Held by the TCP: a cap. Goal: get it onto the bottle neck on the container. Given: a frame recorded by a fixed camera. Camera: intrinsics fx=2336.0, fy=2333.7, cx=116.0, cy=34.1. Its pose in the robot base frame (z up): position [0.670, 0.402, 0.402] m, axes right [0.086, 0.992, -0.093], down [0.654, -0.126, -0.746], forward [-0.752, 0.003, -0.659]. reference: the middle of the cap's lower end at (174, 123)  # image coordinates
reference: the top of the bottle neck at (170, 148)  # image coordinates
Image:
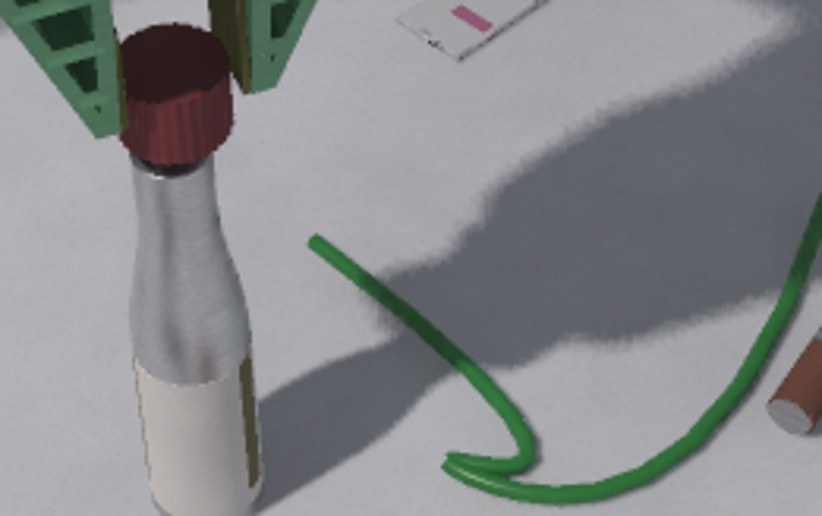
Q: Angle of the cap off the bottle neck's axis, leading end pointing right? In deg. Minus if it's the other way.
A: 0.0
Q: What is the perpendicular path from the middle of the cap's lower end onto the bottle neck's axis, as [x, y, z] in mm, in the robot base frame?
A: [-3.9, -1.2, 0.0]
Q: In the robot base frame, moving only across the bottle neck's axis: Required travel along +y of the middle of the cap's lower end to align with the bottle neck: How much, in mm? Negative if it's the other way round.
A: -1.2
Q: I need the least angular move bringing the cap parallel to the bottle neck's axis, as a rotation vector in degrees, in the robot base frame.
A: [0, 0, 0]
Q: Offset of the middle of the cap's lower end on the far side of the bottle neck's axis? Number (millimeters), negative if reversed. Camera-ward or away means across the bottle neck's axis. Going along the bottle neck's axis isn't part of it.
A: -3.9
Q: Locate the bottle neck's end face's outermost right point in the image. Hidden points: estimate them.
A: (212, 144)
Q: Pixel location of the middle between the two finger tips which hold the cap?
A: (171, 82)
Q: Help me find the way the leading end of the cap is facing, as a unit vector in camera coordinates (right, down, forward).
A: [0.09, 0.75, 0.66]
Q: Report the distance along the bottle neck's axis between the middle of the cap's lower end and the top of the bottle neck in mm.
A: 10.0 mm
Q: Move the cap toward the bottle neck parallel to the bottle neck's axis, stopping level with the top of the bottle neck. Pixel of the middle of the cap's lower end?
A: (179, 162)
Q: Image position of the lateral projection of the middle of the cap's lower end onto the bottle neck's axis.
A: (166, 109)
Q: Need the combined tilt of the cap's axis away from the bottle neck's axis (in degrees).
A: 0.0°
